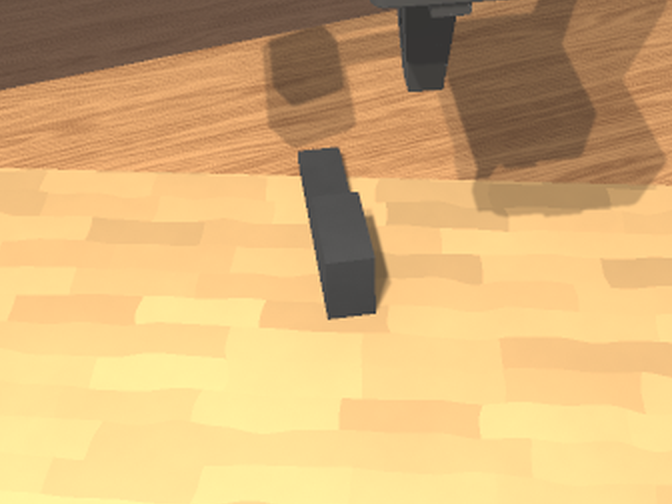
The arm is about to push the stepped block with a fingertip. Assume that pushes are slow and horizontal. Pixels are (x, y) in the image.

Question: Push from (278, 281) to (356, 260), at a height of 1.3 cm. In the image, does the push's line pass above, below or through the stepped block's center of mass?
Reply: Below it

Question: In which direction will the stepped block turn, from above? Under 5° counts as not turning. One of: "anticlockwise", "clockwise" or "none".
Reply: anticlockwise
